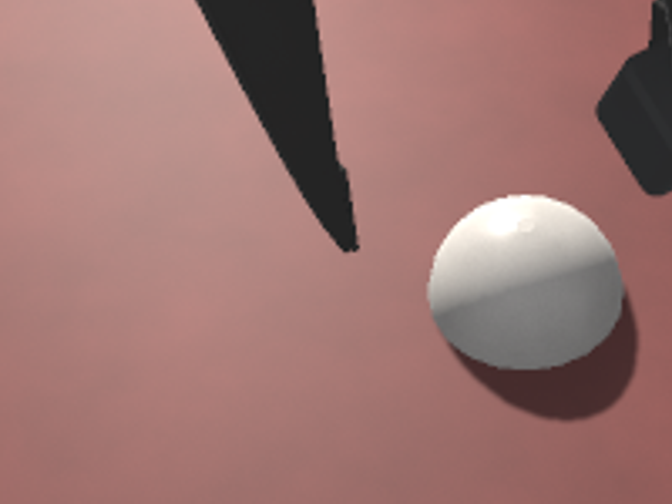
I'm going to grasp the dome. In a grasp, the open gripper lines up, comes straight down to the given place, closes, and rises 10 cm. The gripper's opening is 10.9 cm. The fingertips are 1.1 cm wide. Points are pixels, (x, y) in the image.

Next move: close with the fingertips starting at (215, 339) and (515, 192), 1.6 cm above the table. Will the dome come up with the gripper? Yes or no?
No
